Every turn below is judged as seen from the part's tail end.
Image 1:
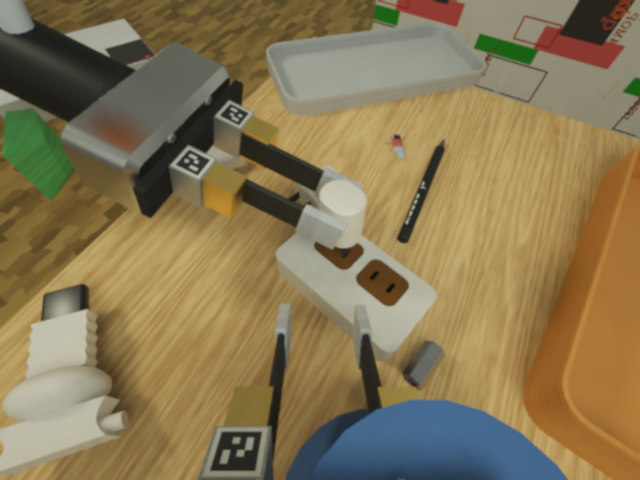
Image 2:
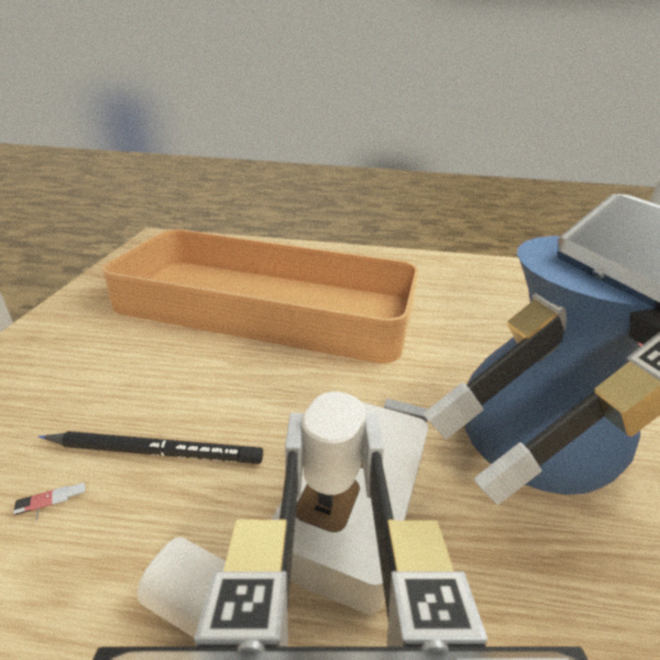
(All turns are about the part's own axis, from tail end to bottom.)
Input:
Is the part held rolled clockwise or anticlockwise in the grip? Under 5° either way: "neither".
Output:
Clockwise
